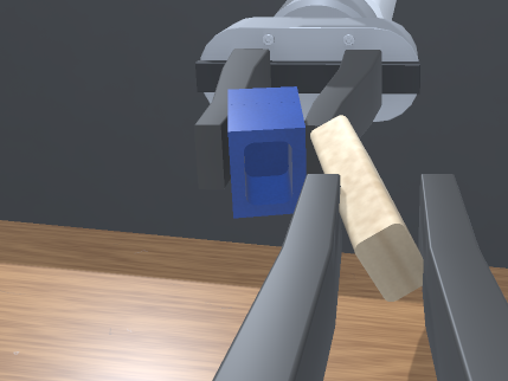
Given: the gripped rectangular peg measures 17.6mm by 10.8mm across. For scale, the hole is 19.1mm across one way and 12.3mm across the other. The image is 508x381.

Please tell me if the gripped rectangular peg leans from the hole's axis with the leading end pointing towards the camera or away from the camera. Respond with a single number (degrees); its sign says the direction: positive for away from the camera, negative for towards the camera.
+1

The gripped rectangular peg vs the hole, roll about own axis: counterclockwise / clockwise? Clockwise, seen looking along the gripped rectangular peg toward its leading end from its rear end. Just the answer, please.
Counterclockwise

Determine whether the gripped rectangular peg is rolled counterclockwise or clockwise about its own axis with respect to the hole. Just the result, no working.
Counterclockwise

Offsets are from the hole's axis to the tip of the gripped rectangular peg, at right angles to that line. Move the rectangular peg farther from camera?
Yes

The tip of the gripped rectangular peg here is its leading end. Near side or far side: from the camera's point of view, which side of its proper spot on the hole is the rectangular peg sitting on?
Near side

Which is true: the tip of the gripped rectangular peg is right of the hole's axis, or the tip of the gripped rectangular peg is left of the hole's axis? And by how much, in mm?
Right, 19.7 mm

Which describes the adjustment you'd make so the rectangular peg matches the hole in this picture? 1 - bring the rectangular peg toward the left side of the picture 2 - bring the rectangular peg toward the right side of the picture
1

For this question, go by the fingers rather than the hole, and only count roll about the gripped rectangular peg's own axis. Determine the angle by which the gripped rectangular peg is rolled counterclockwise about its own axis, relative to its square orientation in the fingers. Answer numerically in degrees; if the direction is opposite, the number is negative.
+26

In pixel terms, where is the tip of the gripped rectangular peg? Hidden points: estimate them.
(340, 148)

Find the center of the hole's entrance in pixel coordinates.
(268, 173)

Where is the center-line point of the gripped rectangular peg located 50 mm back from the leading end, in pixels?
(393, 263)

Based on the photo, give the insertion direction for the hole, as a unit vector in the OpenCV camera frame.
[-0.20, -0.43, 0.88]

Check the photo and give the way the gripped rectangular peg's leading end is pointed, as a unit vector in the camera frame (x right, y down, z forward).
[-0.27, -0.41, 0.87]

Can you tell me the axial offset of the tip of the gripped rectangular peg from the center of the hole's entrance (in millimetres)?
0.6 mm

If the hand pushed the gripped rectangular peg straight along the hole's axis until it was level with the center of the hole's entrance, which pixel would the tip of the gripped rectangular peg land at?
(340, 147)

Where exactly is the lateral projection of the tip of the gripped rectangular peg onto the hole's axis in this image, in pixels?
(268, 175)
